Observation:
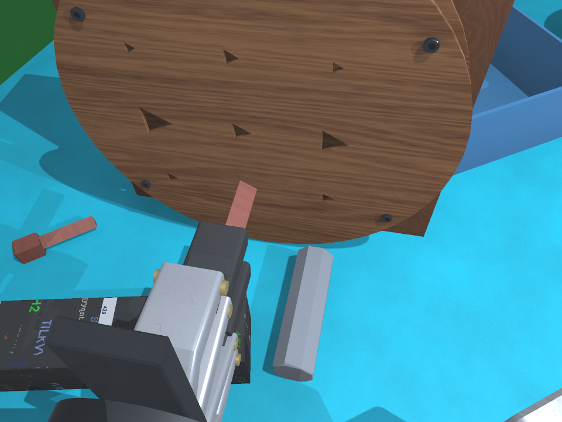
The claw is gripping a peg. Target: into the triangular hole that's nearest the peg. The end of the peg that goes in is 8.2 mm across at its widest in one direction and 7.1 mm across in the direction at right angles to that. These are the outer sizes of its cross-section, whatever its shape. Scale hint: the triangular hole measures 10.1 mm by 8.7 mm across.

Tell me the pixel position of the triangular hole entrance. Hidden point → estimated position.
(239, 132)
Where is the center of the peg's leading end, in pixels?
(246, 186)
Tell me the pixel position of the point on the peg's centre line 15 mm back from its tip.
(237, 215)
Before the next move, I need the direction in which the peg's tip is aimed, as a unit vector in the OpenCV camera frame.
[0.21, -0.81, 0.55]
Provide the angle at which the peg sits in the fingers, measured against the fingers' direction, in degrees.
4°
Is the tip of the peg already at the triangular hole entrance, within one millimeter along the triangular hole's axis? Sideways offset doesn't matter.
no
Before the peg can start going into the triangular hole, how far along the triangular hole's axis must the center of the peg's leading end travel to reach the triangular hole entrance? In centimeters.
3.10 cm
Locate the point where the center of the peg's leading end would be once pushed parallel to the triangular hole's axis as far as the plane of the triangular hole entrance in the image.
(262, 136)
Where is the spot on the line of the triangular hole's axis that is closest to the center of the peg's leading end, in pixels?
(221, 182)
